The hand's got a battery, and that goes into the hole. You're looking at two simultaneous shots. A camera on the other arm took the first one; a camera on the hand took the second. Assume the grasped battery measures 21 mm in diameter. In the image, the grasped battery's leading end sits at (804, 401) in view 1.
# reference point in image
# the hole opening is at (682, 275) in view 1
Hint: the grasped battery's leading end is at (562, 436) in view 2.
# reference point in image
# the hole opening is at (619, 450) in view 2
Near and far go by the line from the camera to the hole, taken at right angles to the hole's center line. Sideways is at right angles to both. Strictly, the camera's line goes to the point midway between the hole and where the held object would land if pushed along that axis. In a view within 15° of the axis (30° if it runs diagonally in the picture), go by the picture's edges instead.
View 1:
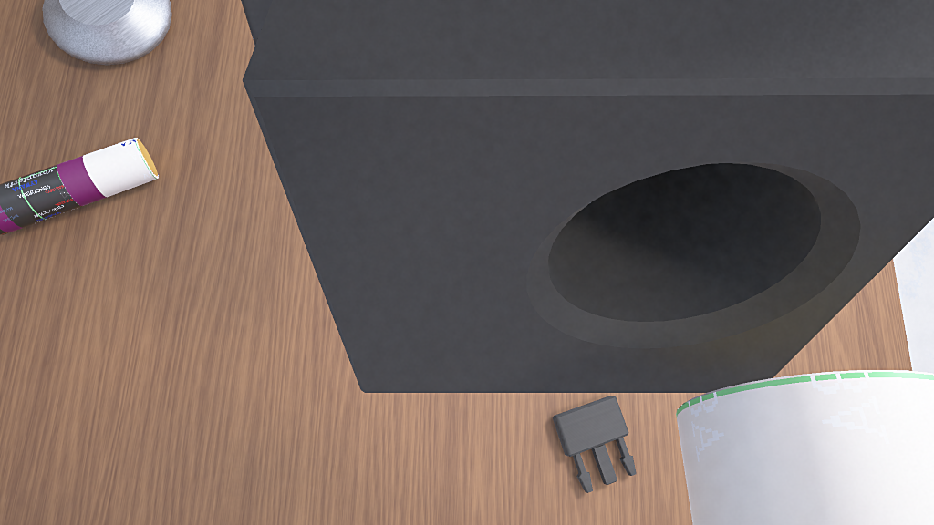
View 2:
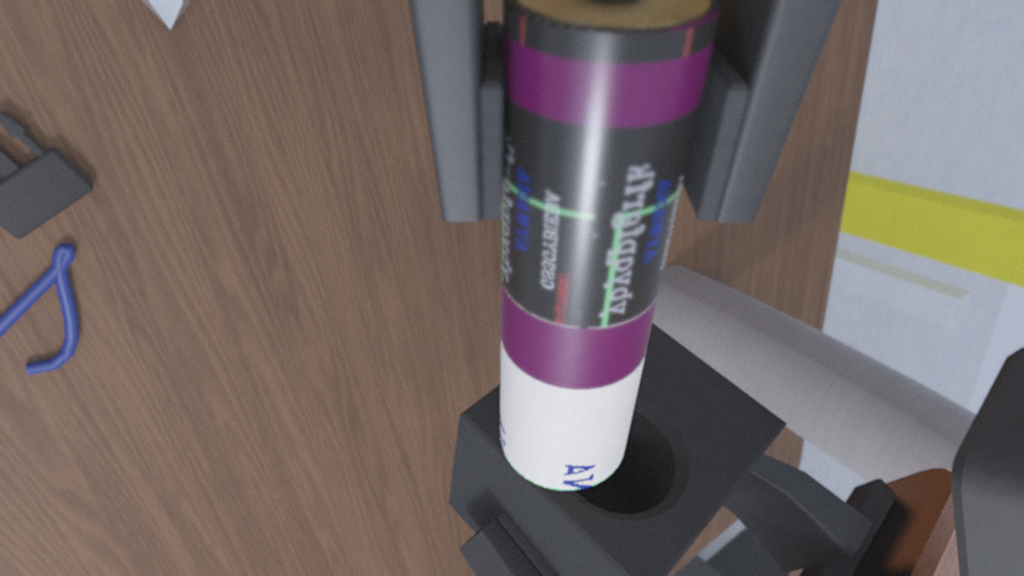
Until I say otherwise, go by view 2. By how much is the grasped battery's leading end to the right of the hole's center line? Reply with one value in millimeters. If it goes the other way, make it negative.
-10
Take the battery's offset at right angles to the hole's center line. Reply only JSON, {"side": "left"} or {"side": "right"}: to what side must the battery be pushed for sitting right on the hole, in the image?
{"side": "right"}
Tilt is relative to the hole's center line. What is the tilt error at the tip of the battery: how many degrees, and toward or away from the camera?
4° toward the camera
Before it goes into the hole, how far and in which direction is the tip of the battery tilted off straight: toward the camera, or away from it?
4° toward the camera
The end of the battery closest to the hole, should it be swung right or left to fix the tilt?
It should be swung left.
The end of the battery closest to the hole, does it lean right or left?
It leans right.
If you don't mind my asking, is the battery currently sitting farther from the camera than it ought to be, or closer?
closer
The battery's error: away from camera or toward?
Toward the camera.
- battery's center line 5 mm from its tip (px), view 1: (820, 463)
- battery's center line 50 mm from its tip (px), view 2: (590, 175)
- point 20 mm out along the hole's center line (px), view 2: (650, 389)
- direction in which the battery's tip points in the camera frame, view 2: [-0.01, 0.77, 0.64]
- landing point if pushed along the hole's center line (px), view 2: (553, 460)
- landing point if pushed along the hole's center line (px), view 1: (774, 317)
